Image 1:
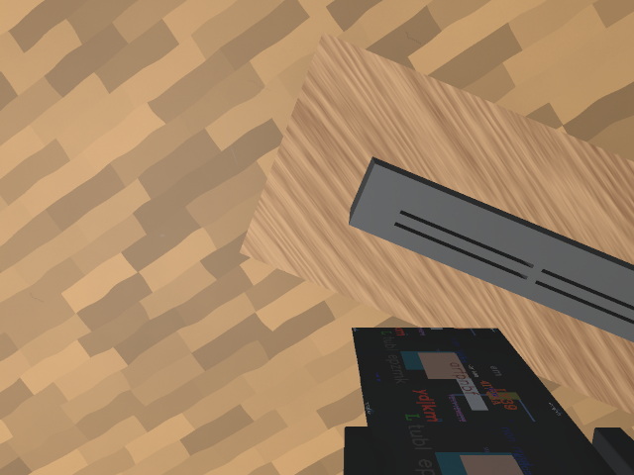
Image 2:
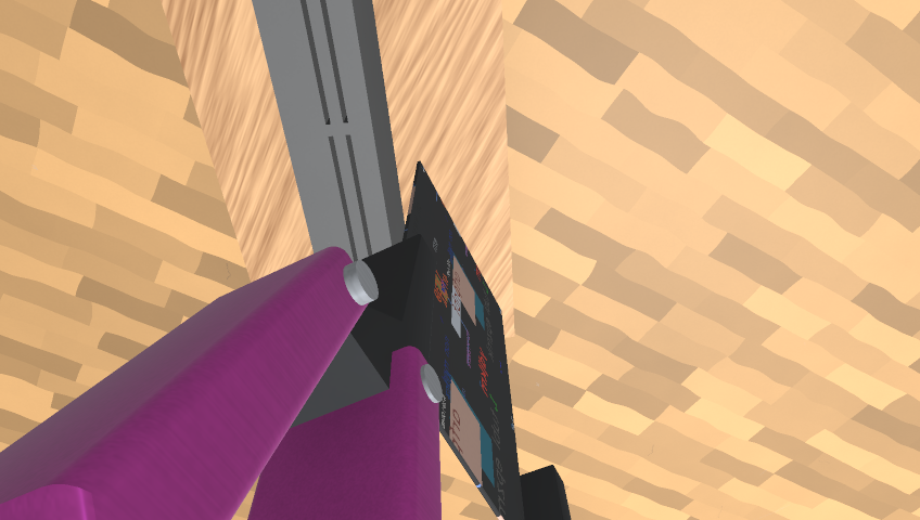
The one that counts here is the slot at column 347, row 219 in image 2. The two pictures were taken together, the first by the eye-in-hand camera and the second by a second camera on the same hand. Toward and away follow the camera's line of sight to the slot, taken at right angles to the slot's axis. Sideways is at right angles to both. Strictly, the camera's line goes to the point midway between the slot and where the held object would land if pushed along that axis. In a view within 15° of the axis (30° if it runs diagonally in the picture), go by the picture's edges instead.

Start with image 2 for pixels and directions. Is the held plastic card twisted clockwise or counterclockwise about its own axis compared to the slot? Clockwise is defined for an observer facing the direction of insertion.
Counterclockwise

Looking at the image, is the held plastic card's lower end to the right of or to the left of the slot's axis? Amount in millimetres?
Right, 34.6 mm

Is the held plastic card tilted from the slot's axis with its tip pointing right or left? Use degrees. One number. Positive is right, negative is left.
+1

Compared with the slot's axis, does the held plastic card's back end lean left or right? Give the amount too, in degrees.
Left, 1°

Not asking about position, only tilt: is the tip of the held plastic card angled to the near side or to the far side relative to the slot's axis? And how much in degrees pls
Far side, 5°

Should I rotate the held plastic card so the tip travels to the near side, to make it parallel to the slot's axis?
Yes
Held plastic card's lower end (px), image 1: (424, 328)
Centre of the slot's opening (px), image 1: (466, 239)
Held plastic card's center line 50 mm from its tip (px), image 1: (462, 406)
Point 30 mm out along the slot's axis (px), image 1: (486, 260)
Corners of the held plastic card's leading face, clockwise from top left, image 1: (355, 327), (494, 327), (493, 329), (355, 329)
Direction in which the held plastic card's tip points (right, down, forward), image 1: [0.00, -0.26, 0.97]
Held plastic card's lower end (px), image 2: (462, 240)
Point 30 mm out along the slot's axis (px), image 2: (331, 274)
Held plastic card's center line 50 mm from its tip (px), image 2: (462, 339)
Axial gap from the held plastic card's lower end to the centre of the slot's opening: 12.4 mm
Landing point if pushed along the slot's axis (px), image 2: (461, 219)
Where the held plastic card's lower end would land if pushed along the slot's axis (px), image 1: (420, 315)
